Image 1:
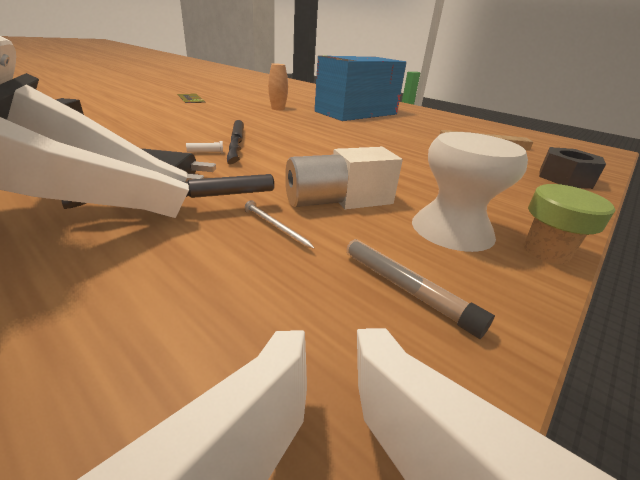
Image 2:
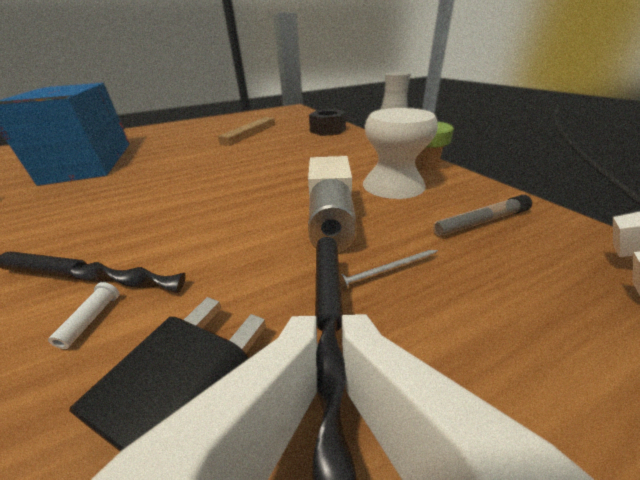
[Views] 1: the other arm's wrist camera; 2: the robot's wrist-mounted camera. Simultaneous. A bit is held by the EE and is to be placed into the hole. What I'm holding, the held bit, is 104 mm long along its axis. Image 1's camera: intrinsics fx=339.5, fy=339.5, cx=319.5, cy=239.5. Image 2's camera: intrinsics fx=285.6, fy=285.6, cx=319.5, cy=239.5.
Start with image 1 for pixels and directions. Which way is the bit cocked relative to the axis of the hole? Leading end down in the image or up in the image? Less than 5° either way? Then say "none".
none
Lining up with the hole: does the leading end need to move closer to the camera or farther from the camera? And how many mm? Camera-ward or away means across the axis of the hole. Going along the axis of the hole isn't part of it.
3.3 mm closer
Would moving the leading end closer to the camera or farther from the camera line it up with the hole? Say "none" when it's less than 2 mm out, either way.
closer
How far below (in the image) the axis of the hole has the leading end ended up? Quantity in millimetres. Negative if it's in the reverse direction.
1.3
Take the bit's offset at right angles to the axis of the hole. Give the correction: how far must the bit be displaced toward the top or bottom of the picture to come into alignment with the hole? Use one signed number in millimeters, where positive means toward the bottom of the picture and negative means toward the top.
-1.3 mm
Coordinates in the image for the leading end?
(272, 182)
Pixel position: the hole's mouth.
(290, 178)
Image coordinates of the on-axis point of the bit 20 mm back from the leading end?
(238, 185)
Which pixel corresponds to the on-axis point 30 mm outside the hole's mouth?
(238, 182)
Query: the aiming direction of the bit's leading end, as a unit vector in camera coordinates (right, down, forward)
[0.93, -0.13, 0.33]
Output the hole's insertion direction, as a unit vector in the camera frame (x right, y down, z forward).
[0.93, -0.13, 0.33]
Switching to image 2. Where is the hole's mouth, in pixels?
(331, 228)
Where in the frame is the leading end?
(326, 244)
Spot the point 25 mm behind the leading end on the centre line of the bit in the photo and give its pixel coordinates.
(327, 281)
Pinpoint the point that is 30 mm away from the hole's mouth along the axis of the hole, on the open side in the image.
(333, 268)
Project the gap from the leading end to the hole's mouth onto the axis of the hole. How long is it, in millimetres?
9.9 mm
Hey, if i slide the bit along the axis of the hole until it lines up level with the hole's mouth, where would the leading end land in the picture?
(326, 232)
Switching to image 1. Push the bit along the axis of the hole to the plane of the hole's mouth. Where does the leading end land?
(289, 181)
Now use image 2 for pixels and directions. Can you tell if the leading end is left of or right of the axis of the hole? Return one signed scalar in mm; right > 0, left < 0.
-2.6
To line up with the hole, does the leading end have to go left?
no
